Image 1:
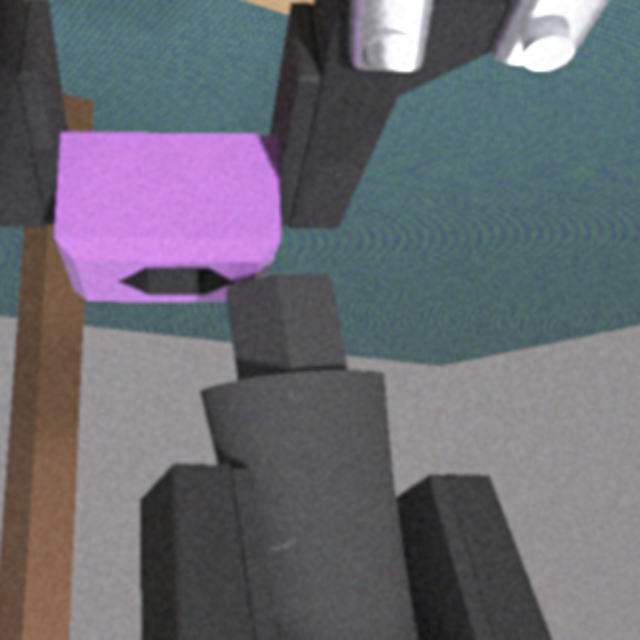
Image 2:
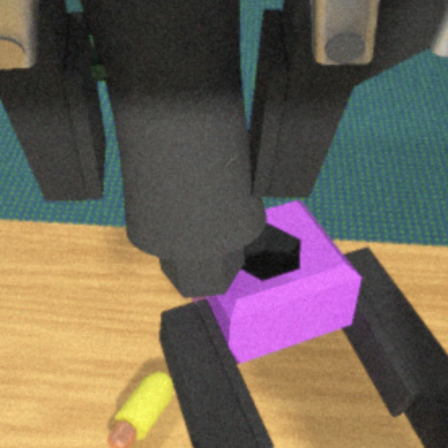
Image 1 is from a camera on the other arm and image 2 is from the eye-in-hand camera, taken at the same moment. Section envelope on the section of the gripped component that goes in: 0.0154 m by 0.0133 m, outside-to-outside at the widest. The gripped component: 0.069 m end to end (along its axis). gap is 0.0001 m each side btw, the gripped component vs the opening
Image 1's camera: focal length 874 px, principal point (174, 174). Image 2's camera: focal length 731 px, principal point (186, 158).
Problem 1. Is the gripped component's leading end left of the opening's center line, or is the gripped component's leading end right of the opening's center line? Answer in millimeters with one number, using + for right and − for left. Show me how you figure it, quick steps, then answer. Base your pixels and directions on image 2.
Tip at (203, 269), opening at (264, 250)
Gap along the axis ≈ 1.0 mm
Pushed straight in, it lands at (203, 272)
Its miss has a component of 60.2 px left
Scale that way ≈ 5.36 px/mm
Offset = 60.2 / 5.36 = 11.2 mm
Answer: -11.2
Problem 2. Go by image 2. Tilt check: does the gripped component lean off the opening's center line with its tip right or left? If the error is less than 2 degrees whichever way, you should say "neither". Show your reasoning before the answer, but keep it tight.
Tip at (203, 269)
50 mm back along its center line: (166, 34)
If it were straight, that would be at (206, 26)
The difference has a component of 38.7 px left
At about 7.14 px/mm, that's 38.7 / 7.14 = 5.4 mm
Its rear end leans asin(5.4 / 50) = 6° that way, so its tip points right
Answer: right
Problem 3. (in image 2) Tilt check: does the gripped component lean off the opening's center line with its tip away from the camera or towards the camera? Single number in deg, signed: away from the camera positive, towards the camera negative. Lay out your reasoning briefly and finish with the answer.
If it were straight, the gripped component would be seen about 43° from end-on
It's seen about 41° from end-on
Its rear end leans 43 - 41 = 2° towards the camera, so its tip points away from the camera
Answer: 2
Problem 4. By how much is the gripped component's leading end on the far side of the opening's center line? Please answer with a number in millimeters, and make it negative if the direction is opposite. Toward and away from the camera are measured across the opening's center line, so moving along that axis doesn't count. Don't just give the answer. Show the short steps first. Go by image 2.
Image 2: tip at (203, 269), opening at (264, 250)
Image 1: tip at (278, 288), opening at (177, 281)
Let g be the gap along the axis, d the offset away from image 2's camera, and s the offset to the right in image 2
s ≈ -11.2 mm
In image 2 it looks -4.6 mm out along the axis: 0.7 g + 0.71 d + 0.04 s = -4.6
In image 1 it looks 0.7 mm out along the axis: 0.96 g + 0.24 d - 0.13 s = 0.7
Solving: g = 0.9 mm, d = -6.7 mm
Answer: -6.7
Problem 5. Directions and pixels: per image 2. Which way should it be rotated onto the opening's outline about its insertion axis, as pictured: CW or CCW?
CCW
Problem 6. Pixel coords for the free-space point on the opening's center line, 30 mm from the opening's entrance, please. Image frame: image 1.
(175, 531)
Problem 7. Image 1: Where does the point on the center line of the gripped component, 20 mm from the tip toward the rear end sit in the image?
(304, 449)
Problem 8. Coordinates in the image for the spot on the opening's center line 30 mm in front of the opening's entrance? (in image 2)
(276, 123)
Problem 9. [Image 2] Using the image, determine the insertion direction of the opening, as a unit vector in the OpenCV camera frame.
[0.00, 0.78, 0.63]
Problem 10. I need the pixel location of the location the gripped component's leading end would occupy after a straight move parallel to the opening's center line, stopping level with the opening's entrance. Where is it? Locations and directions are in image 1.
(278, 281)
